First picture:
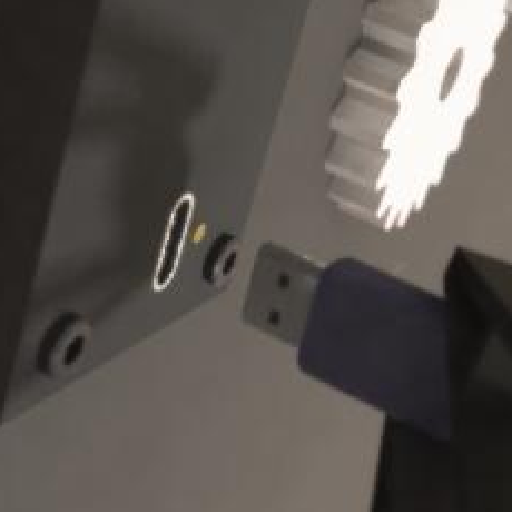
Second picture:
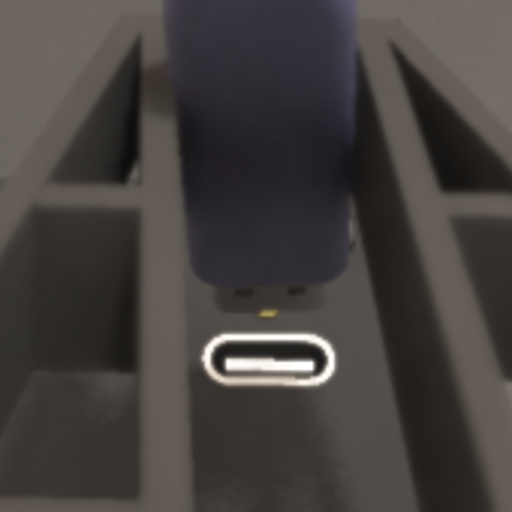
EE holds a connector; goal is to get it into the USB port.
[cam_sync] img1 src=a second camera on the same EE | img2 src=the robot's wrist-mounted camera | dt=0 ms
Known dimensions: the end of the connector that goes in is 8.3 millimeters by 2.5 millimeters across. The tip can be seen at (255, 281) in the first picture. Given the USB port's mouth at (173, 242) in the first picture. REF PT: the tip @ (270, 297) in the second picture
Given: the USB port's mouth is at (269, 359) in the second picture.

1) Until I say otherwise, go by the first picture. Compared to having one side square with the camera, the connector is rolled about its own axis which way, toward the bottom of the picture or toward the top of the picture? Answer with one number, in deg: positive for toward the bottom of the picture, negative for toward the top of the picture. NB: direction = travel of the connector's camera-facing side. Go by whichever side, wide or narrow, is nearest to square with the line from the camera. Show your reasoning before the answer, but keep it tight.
Across its tip, its midline runs from (245, 321) to (265, 240)
Square to the camera, that would run from (235, 322) to (274, 240)
So it's rolled about 27° toward the bottom of the picture
Answer: 27

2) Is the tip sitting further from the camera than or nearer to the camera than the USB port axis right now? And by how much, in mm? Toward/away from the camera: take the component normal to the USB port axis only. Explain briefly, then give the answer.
The first picture: tip at (255, 281), USB port at (173, 242)
The second picture: tip at (270, 297), USB port at (269, 359)
Let g be the gap along the axis, d the offset away from the first picture's camera, and s the offset downward in the first picture
s ≈ 0.1 mm
In the first picture it looks 8.1 mm out along the axis: 0.92 g + 0.39 d = 8.1
In the second picture it looks 4.2 mm out along the axis: 0.5 g + 0.8 d - 0.34 s = 4.2
Solving: g = 8.9 mm, d = -0.3 mm
Answer: Nearer, 0.3 mm

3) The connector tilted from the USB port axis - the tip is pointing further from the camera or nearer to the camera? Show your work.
If it were straight, the connector would be seen about 72° from end-on
It's seen about 67° from end-on
Its rear end leans 72 - 67 = 5° nearer to the camera, so its tip points further from the camera
Answer: Further
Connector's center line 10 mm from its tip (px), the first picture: (350, 325)
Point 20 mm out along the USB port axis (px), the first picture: (365, 329)
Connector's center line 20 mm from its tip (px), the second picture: (264, 144)
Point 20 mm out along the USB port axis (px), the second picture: (271, 202)
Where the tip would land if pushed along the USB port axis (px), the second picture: (269, 362)
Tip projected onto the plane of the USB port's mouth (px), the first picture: (171, 243)
